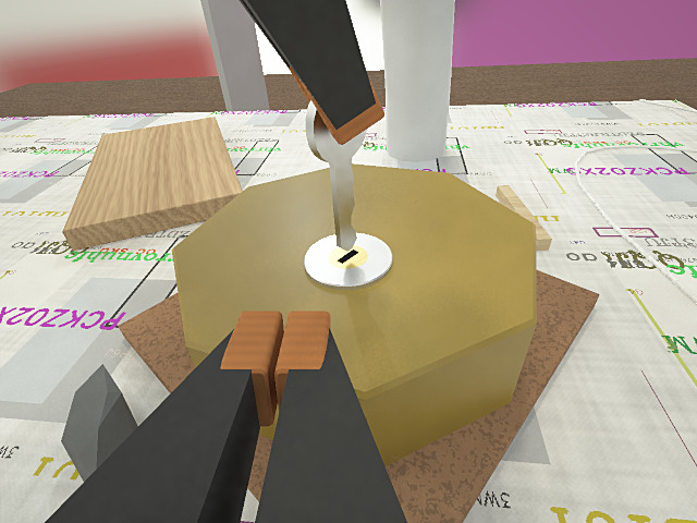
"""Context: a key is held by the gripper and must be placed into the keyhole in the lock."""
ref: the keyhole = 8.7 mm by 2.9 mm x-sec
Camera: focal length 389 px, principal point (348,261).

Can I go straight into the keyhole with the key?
Yes. It's lined up and straight, so slide it straight in.

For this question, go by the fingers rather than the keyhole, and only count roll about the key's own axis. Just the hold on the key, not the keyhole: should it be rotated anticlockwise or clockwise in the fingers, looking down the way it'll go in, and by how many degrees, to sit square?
Clockwise, 30°

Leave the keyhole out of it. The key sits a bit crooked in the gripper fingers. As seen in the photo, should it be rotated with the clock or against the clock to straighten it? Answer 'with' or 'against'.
with

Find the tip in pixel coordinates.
(347,249)

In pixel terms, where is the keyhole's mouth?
(348,256)

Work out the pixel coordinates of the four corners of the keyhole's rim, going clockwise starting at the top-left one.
(336,260), (353,249), (359,252), (342,264)

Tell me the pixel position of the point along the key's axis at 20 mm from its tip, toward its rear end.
(343,196)

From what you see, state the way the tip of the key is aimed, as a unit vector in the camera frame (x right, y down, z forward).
[0.06, 0.80, 0.60]

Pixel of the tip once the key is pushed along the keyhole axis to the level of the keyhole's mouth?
(348,256)

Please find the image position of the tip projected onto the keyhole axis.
(347,248)
